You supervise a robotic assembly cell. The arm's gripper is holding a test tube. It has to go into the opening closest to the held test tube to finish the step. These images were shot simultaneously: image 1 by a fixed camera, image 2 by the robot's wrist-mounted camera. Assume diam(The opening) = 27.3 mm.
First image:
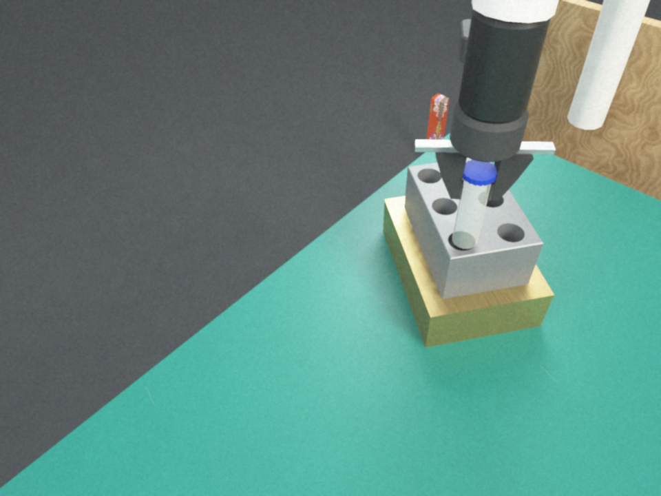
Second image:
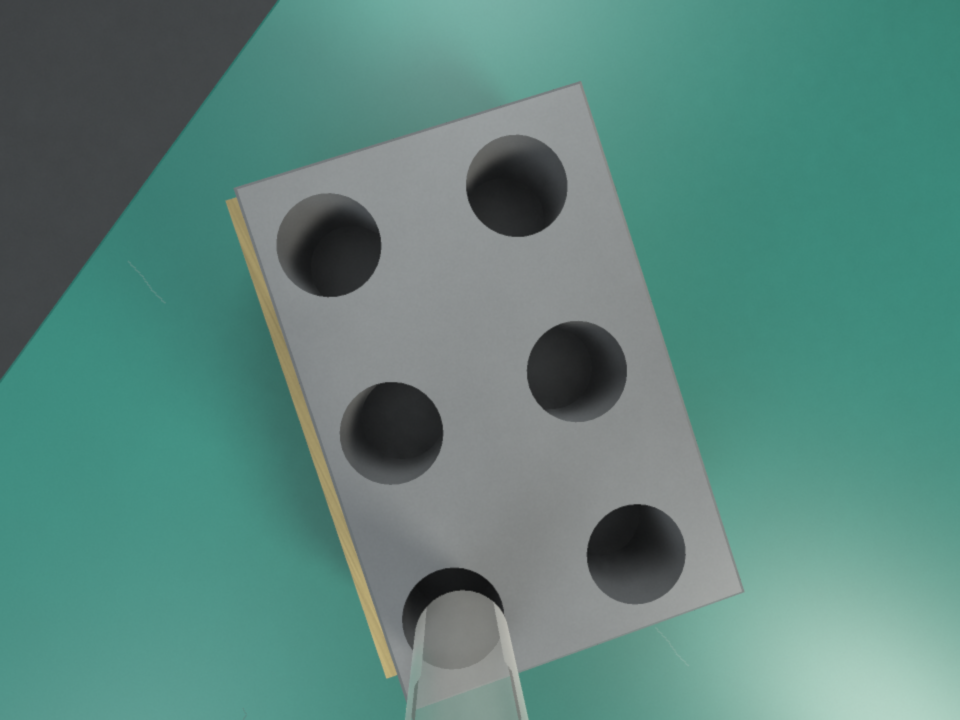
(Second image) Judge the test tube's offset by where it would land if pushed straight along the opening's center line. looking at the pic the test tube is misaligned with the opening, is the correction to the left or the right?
to the left
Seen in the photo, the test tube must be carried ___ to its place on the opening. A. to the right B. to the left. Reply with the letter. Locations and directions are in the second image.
B
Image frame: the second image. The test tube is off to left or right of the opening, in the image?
Right
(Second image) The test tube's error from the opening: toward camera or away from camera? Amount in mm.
Away from camera, 3.0 mm.
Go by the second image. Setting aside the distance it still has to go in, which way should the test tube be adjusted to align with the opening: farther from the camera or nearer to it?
Nearer
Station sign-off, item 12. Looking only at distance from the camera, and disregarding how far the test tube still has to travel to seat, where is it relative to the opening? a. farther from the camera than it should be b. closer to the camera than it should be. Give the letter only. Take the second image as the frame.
a
